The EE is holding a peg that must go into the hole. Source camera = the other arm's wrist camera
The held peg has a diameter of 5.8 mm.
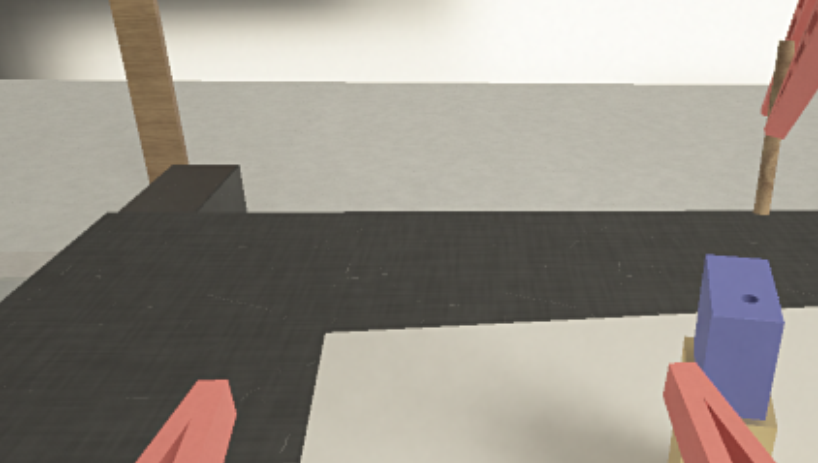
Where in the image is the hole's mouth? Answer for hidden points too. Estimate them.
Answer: (749, 298)

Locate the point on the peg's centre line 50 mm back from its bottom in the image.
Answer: (782, 72)

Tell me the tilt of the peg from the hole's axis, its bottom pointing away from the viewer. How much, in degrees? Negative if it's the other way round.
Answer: -8

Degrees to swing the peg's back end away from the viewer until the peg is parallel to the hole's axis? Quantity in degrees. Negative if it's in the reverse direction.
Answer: -8

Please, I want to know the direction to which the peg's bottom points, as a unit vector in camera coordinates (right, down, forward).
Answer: [-0.05, 0.94, 0.33]

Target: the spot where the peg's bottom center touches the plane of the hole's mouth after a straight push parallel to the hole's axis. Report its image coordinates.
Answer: (746, 301)

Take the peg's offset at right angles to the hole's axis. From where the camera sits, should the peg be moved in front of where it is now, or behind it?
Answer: behind

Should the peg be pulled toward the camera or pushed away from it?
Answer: pushed

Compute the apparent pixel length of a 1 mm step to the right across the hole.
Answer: 2.6

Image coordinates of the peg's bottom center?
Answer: (761, 213)

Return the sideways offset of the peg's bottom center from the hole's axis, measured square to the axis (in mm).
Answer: 3.1 mm
